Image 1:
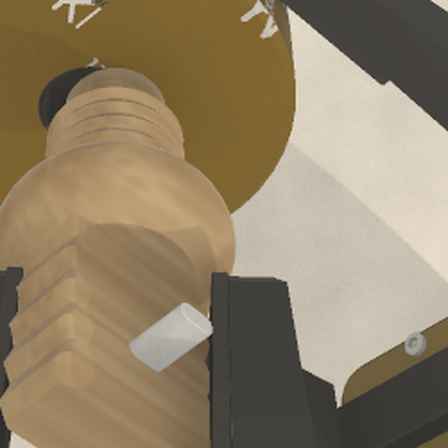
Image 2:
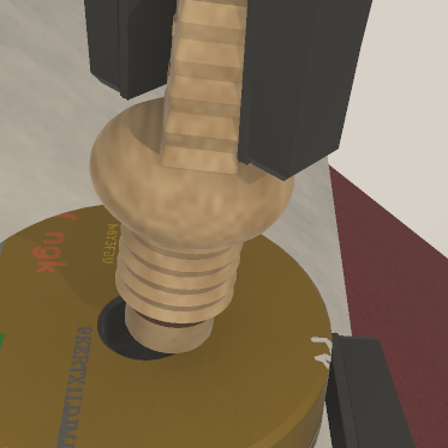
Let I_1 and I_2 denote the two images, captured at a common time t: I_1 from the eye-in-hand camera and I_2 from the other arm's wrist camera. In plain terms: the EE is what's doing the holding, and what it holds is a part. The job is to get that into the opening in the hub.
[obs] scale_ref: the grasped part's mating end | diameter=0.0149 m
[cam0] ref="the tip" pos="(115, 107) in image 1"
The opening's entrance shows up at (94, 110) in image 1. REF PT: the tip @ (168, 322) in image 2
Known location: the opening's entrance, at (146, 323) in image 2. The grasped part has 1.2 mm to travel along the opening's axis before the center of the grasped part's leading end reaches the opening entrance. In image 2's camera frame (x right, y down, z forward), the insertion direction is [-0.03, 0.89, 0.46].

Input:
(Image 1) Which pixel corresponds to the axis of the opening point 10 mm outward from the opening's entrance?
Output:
(88, 156)
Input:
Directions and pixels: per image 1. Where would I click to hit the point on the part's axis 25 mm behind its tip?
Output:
(114, 219)
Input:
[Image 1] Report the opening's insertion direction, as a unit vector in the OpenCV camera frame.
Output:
[0.02, -0.54, 0.84]
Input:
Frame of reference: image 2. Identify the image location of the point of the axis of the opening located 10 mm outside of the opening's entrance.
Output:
(147, 277)
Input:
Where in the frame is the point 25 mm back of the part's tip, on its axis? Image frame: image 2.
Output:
(187, 199)
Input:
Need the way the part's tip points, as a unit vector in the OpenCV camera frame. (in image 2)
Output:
[-0.13, 0.89, 0.44]
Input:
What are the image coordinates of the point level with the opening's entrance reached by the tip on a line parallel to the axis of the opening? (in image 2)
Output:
(168, 328)
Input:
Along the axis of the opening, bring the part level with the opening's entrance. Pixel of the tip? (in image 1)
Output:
(116, 101)
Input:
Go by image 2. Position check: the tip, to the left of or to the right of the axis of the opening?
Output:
Right
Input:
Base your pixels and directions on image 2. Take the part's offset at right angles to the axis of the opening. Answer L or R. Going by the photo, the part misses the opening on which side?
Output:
R
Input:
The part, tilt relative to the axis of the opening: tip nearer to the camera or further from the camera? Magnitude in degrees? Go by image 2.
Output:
1.2° nearer
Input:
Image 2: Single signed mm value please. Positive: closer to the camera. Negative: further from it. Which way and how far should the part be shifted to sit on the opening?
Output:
-1.2
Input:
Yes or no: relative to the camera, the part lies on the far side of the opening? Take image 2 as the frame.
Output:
No
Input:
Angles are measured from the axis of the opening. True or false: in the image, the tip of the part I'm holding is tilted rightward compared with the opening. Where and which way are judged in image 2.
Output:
False
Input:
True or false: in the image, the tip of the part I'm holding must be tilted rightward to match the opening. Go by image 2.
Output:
True
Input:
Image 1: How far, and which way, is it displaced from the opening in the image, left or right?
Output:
3.1 mm right
